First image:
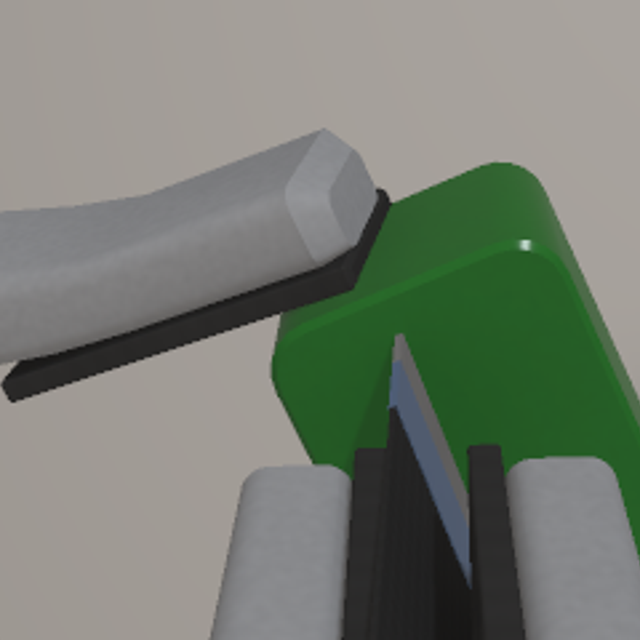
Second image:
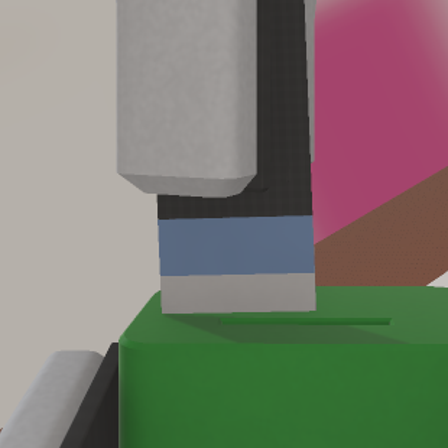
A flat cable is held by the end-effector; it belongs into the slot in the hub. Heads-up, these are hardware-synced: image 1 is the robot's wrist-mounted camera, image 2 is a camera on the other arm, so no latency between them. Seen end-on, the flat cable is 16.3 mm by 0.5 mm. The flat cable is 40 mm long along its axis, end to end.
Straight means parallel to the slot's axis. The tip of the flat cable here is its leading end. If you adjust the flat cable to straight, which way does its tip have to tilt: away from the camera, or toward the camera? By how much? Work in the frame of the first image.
Toward the camera, 2 degrees
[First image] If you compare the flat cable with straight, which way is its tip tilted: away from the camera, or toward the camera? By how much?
Away from the camera, 2 degrees
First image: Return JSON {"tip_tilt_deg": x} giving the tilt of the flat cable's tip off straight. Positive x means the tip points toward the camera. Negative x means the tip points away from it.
{"tip_tilt_deg": -2}
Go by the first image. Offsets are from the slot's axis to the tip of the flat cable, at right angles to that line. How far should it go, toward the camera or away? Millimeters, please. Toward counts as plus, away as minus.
-7.2 mm
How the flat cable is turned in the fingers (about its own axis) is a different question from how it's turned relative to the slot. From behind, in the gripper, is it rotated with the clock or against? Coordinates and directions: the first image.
against
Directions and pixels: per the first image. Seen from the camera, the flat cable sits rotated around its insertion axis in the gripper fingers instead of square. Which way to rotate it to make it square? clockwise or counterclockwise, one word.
clockwise
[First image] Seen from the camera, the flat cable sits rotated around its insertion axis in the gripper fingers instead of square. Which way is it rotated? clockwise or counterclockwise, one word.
counterclockwise
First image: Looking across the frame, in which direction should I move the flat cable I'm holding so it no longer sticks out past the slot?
To the right.
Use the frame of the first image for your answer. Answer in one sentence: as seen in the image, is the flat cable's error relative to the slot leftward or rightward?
Its error is leftward.
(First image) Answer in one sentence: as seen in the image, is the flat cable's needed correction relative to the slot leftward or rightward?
Its needed correction is rightward.
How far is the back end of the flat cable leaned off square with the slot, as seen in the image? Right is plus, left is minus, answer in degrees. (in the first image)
-2°
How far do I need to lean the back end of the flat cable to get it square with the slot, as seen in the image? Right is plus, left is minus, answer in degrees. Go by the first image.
2°
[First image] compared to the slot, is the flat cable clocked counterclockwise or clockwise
clockwise
